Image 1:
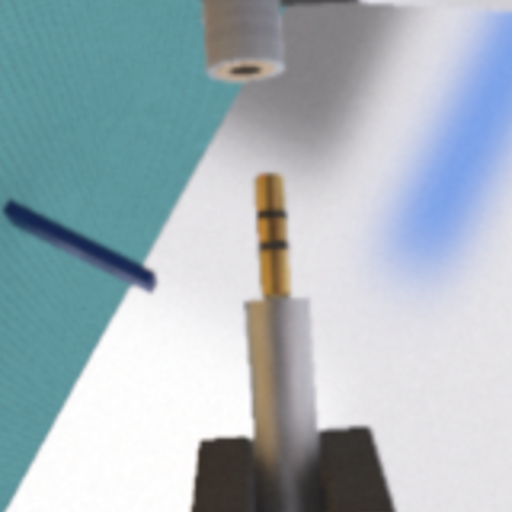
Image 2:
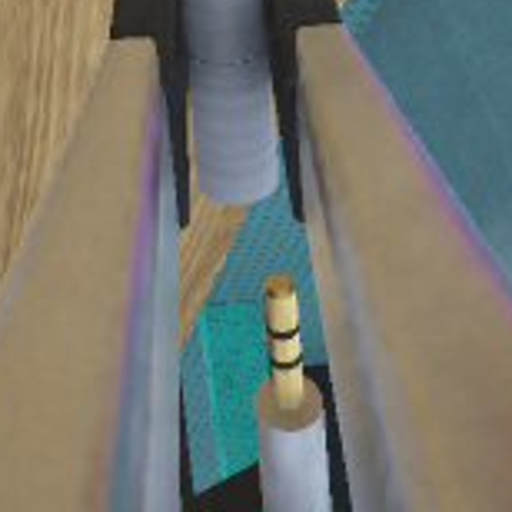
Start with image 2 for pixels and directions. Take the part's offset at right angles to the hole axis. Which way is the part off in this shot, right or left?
It's off to the right.
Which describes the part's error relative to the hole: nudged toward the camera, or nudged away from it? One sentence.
It's nudged toward the camera.
